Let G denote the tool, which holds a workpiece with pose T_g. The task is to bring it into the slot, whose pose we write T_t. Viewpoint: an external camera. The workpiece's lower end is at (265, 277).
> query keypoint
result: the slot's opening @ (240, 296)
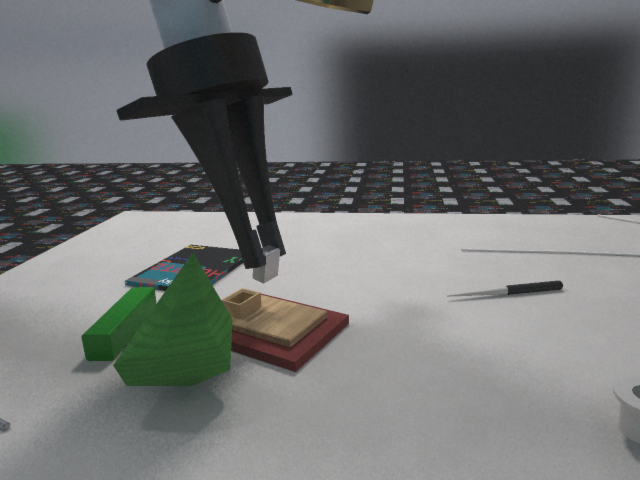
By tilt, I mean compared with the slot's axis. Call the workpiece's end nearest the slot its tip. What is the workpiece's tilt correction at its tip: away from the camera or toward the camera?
The tip needs 7° toward the camera.
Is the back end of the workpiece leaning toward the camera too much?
Yes
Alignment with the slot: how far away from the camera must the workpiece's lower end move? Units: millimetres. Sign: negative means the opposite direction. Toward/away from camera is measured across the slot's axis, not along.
-2
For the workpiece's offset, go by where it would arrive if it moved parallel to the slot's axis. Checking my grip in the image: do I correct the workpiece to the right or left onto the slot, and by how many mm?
Left, 16 mm
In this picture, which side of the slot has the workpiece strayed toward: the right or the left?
It has strayed toward the right.
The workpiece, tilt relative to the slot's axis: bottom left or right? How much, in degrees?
left, 8°
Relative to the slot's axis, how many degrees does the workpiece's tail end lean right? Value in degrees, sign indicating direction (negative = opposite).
+8
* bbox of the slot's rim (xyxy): [226, 290, 254, 302]
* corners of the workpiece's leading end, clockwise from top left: (253, 279), (266, 272), (276, 276), (263, 283)
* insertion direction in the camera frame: [0.03, 0.96, 0.29]
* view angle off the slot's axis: 65°
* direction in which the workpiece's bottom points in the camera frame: [-0.12, 0.91, 0.39]
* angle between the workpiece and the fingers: 27°
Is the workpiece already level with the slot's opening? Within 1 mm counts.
no
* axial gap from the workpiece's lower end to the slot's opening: 10 mm
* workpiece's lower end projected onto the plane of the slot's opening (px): (266, 292)
